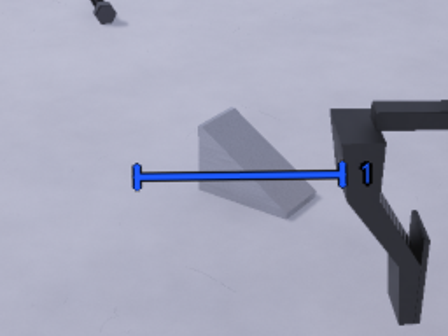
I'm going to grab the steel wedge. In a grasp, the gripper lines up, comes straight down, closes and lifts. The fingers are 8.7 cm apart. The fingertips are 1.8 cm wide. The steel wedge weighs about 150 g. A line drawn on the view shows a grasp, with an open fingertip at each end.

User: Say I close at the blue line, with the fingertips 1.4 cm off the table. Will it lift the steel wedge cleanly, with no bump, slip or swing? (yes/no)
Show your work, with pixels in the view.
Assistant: Open fingertips: (137, 177) and (342, 174)
Way in: clear.
The fingers overlap it by 1.3 cm from their tips.
They meet a corner or a slope.
That's too steep for friction to hold.
Answer: no
